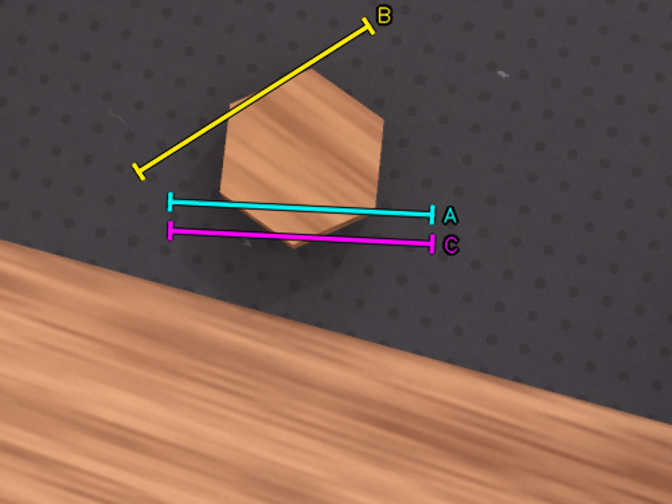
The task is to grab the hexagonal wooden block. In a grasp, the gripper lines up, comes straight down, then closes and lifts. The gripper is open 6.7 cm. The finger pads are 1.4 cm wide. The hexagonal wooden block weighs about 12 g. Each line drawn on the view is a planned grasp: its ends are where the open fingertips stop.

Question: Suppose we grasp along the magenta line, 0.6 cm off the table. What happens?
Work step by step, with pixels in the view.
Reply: Open fingertips: (170, 230) and (432, 243)
Way in: clear.
The fingers overlap it by 0.9 cm from their tips.
They meet a corner or a slope.
That's too steep for friction to hold.
Answer: It slips out as the fingers close.
